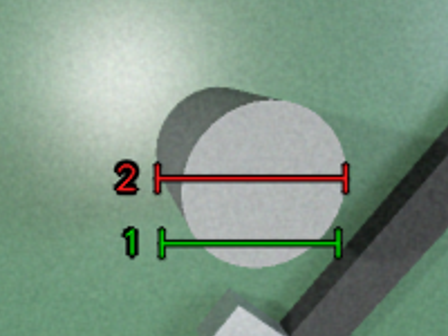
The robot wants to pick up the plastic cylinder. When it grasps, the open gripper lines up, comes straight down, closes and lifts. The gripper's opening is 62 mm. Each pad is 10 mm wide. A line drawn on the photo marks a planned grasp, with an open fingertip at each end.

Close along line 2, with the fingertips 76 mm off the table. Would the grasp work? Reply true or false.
true
